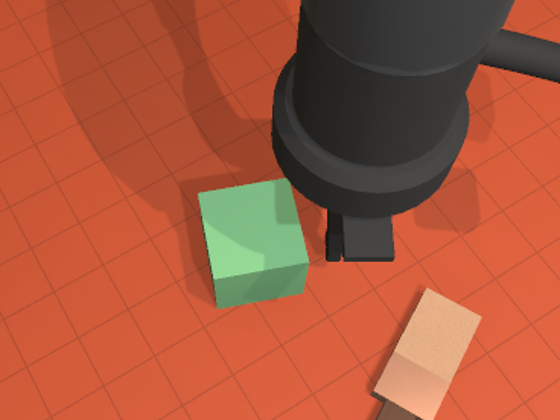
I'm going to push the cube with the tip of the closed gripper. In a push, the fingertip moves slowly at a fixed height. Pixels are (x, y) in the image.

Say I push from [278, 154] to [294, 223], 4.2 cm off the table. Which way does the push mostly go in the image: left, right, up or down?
down

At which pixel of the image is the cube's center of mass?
[252, 244]

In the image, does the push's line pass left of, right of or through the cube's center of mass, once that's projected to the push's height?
Right of it

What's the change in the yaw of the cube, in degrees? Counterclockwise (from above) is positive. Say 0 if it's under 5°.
-36
